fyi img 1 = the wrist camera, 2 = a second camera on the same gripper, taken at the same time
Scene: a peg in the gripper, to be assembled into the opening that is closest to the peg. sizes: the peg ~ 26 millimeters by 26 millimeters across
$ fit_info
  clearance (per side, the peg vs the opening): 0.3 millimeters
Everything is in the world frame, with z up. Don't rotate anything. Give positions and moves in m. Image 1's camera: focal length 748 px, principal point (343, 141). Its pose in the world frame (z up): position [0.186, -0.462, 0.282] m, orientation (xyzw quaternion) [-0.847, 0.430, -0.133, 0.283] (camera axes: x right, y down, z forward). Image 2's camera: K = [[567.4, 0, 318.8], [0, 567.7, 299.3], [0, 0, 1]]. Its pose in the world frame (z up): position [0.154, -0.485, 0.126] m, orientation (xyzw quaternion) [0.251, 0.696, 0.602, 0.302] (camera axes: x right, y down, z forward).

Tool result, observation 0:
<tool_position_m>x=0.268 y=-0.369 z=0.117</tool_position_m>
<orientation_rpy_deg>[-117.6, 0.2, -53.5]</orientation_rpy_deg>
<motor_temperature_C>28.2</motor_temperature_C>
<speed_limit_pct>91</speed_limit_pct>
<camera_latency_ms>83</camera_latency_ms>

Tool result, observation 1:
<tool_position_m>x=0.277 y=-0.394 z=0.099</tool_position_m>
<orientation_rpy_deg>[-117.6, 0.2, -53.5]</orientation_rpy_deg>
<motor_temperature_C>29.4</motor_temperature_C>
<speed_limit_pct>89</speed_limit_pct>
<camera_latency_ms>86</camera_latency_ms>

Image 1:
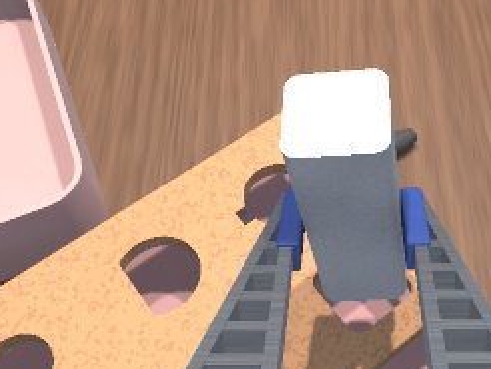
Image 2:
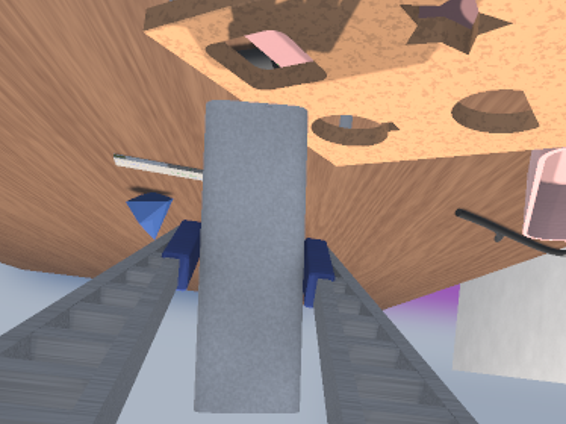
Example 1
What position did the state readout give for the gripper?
x=0.277 y=-0.394 z=0.099
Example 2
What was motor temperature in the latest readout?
29.4 C
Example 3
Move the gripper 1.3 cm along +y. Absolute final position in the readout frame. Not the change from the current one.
x=0.277 y=-0.381 z=0.099
